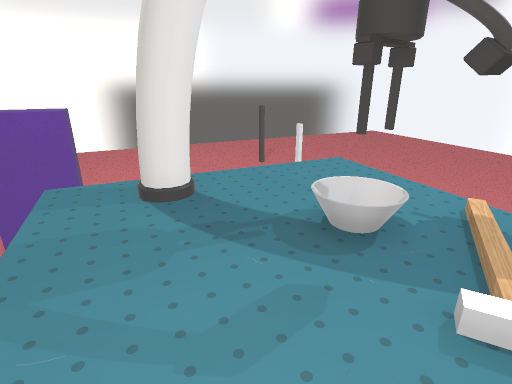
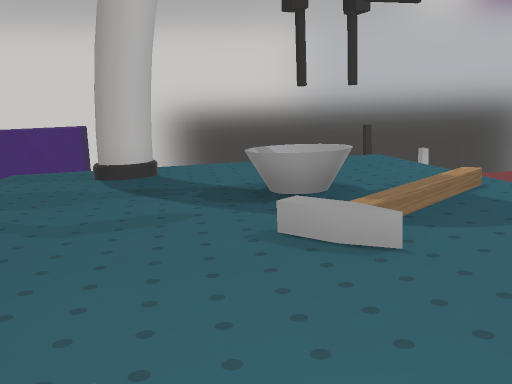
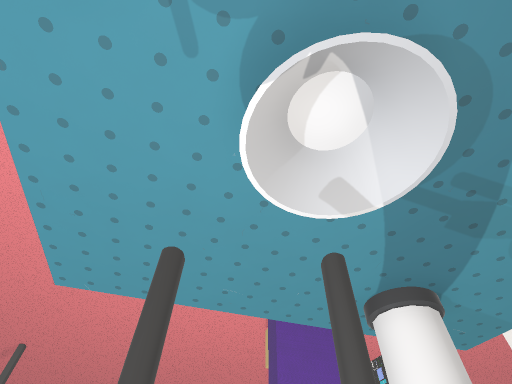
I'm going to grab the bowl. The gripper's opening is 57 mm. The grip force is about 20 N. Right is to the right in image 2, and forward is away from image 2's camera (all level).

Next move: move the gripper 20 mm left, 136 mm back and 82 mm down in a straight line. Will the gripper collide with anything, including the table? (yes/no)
no
